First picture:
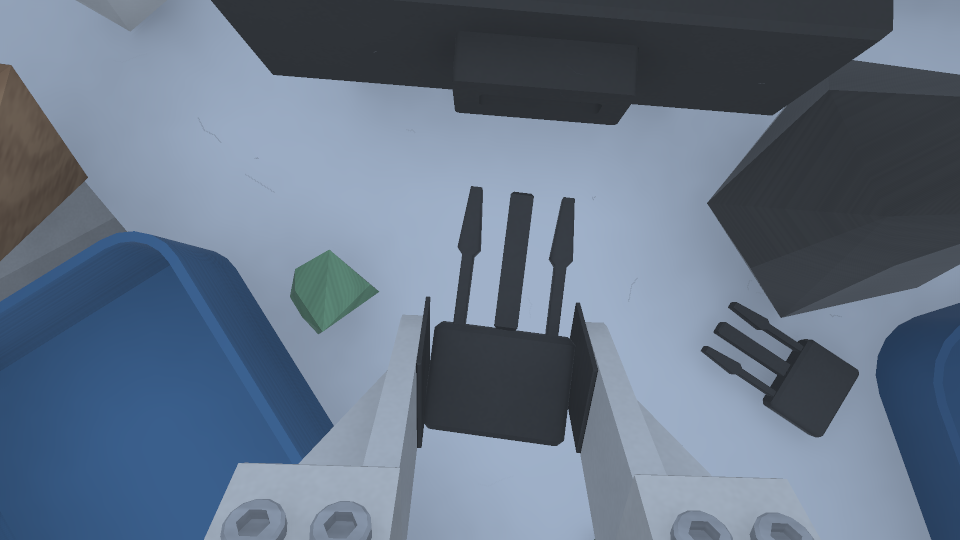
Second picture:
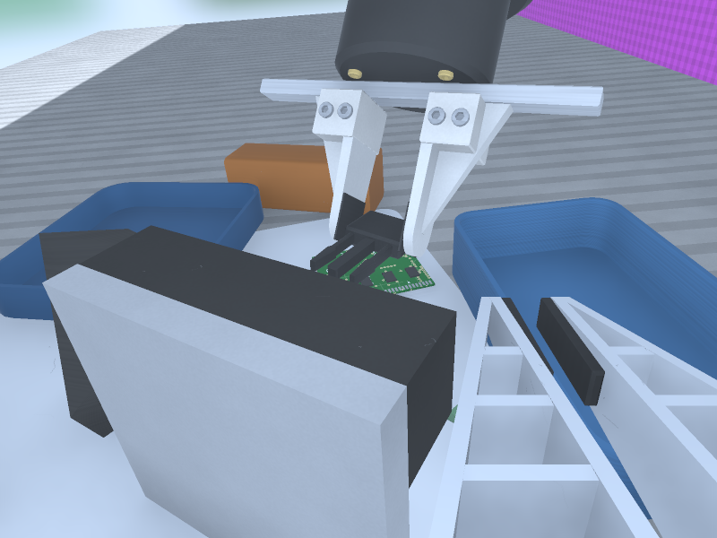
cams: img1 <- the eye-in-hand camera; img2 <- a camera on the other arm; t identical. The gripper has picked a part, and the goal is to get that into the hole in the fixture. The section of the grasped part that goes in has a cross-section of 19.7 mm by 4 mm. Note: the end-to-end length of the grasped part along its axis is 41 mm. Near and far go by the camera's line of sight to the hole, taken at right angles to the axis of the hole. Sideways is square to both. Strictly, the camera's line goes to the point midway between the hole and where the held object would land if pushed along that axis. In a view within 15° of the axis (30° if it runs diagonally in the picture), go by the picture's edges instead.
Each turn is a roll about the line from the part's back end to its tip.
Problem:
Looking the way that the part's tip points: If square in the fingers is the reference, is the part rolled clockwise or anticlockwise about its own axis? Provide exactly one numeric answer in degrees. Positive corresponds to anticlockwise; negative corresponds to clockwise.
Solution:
5
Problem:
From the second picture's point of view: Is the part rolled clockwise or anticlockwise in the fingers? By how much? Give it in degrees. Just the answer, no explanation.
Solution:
Clockwise, 5°
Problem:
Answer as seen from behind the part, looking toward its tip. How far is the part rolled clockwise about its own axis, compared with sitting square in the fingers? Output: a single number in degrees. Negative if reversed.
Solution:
-5
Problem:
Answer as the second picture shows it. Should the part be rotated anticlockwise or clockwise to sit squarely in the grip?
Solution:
Anticlockwise
